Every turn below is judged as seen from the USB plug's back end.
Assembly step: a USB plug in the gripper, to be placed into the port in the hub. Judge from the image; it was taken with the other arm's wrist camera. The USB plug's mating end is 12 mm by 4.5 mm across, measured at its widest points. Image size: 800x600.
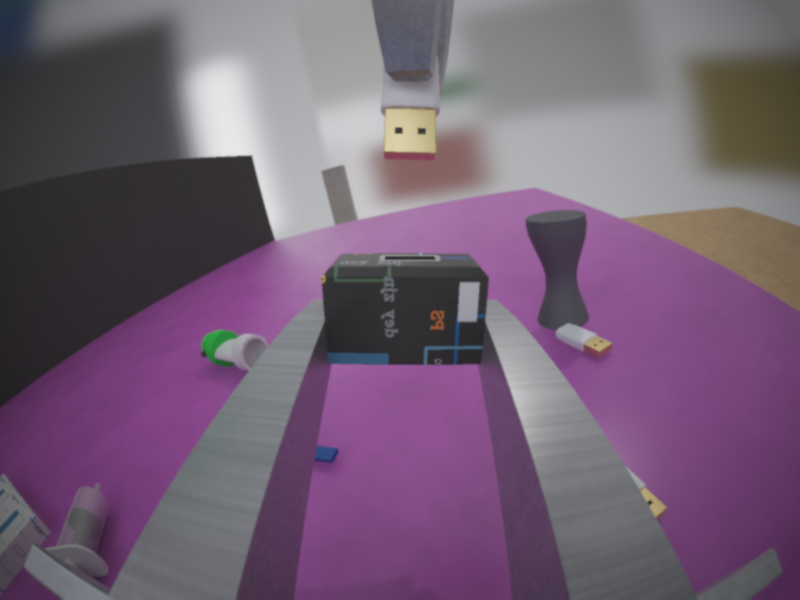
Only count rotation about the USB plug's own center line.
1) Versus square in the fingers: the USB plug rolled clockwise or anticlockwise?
anticlockwise
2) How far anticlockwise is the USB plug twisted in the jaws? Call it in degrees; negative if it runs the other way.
14.0
